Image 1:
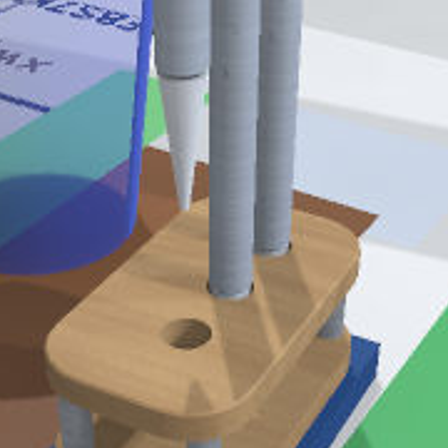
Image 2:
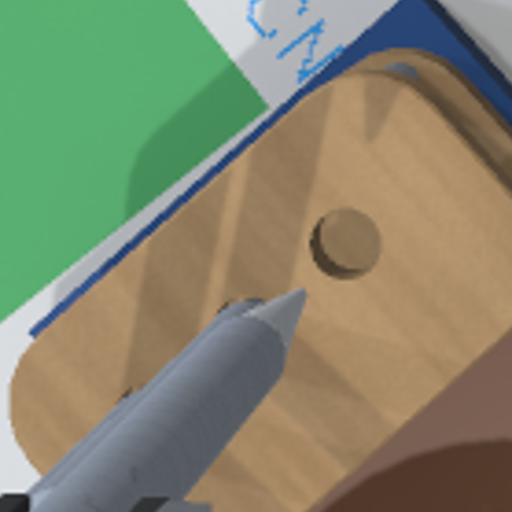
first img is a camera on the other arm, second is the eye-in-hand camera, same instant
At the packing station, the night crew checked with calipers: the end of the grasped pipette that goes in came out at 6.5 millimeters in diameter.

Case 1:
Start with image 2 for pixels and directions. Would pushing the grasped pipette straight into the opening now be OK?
Yes. It's lined up and straight, so push it straight in.
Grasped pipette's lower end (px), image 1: (184, 208)
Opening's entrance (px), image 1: (186, 333)
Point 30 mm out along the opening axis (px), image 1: (183, 157)
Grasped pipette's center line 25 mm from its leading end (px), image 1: (181, 36)
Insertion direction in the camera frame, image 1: [-0.02, 0.80, 0.60]
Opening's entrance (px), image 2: (345, 244)
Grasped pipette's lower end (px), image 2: (300, 294)
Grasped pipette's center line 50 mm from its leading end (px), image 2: (141, 472)
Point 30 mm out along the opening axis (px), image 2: (281, 316)
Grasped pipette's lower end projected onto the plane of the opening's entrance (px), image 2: (345, 244)
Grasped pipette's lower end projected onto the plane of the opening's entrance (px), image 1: (186, 333)
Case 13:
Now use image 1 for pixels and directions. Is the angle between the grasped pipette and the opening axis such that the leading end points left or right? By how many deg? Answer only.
0°
